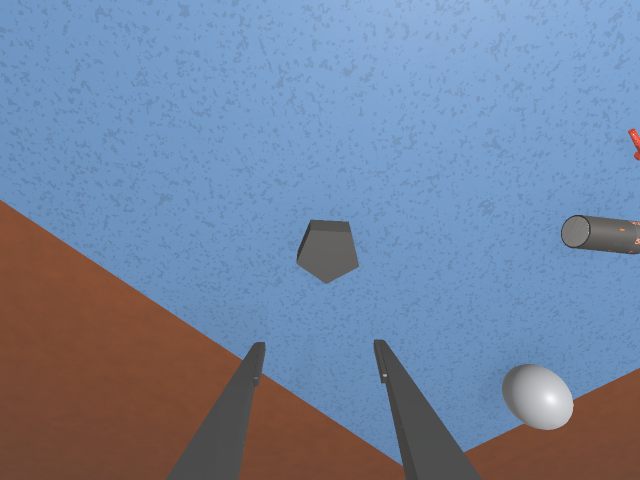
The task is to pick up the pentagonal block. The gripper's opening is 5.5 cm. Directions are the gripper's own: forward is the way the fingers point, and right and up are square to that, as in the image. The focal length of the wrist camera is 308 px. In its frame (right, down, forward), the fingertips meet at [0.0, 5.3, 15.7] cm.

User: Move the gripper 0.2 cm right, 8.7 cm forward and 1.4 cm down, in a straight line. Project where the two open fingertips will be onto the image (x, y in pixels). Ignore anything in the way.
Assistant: [285, 274] and [355, 273]

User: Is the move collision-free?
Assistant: Yes

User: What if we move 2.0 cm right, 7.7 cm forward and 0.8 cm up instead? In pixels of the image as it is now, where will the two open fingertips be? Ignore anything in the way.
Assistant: [307, 256] and [383, 254]

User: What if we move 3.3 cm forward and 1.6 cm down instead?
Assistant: [275, 323] and [362, 321]

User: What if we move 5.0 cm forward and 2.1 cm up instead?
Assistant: [273, 259] and [362, 257]

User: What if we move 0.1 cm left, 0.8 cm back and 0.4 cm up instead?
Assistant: [259, 351] and [374, 349]

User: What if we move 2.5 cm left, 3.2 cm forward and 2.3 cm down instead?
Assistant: [237, 334] and [323, 332]

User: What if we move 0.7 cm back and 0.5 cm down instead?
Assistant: [264, 362] and [375, 360]

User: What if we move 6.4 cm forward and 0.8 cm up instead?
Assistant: [277, 265] and [358, 264]

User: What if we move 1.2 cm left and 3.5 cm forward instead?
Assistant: [254, 302] and [344, 300]
